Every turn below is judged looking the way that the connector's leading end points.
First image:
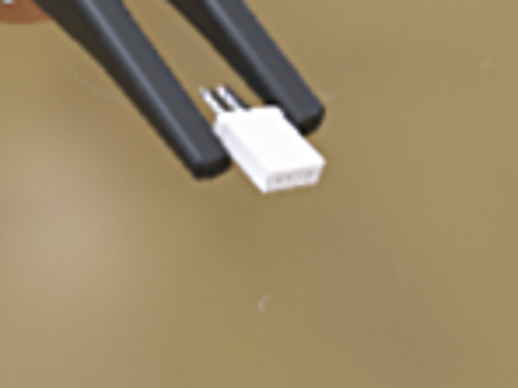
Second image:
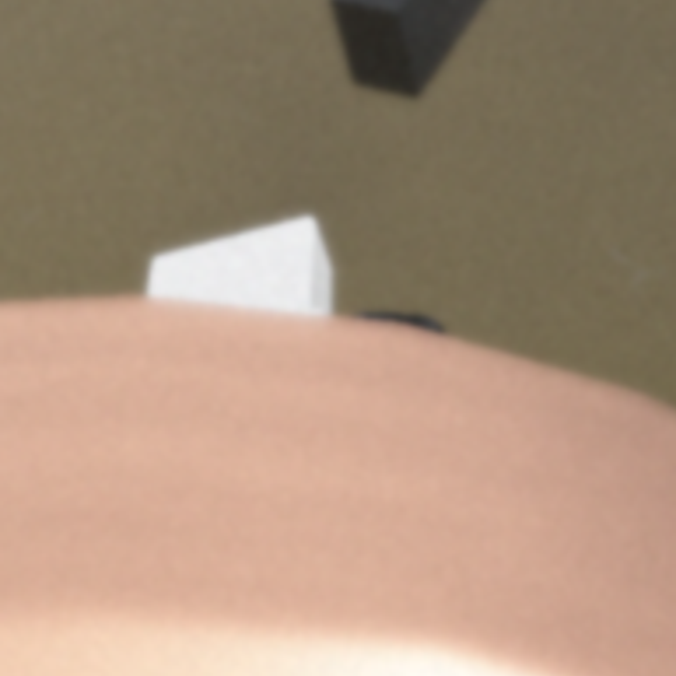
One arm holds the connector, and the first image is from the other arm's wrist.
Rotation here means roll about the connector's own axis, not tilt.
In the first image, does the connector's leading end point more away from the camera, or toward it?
Toward
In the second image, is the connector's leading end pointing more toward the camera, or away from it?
Away
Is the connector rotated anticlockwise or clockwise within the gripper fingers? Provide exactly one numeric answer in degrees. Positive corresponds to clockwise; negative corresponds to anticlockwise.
-19
